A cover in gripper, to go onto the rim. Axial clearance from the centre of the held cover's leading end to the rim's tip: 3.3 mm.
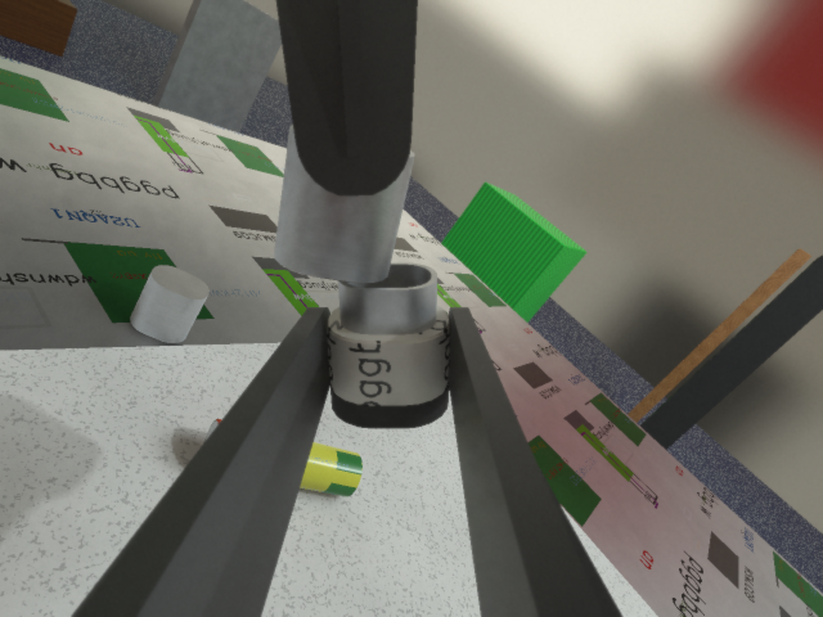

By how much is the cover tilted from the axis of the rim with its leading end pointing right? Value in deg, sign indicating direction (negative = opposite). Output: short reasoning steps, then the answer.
Leading end at (332, 262)
10 mm back along its center line: (339, 225)
If it were straight, that would be at (329, 224)
The difference has a component of 9.2 px right
At about 4.14 px/mm, that's 9.2 / 4.14 = 2.2 mm
Its tail end leans asin(2.2 / 10) = 13° that way, so its leading end points left
Answer: -13

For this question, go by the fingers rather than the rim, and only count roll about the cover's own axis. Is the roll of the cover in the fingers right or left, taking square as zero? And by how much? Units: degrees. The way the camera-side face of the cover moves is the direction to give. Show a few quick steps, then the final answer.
Across its leading end, its midline runs from (274, 253) to (387, 271)
Square in the fingers, that would run from (274, 253) to (387, 271)
So it's rolled about 0°
Answer: 0 deg

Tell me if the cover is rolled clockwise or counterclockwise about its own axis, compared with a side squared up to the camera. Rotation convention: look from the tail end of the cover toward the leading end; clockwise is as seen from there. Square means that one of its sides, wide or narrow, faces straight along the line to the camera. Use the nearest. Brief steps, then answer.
Across its leading end, its midline runs from (274, 253) to (387, 271)
Square to the camera, that would run from (274, 252) to (387, 273)
So it's rolled about 4° counterclockwise
Answer: Counterclockwise

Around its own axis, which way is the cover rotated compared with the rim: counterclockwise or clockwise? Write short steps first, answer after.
Across its leading end, its midline runs from (274, 253) to (387, 271)
Matched to the rim, that would run from (275, 250) to (387, 274)
So it's rolled about 8° counterclockwise
Answer: Counterclockwise

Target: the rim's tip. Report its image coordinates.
(387, 275)

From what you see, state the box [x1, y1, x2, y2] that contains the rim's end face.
[337, 262, 437, 289]

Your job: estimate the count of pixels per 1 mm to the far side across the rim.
1.4

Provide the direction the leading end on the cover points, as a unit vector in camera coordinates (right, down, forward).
[-0.22, 0.89, 0.41]

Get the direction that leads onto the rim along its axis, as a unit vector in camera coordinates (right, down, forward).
[0.00, 0.91, 0.42]

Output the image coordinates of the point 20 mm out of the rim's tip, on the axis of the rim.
(386, 196)

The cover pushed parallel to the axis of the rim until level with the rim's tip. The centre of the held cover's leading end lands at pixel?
(333, 275)
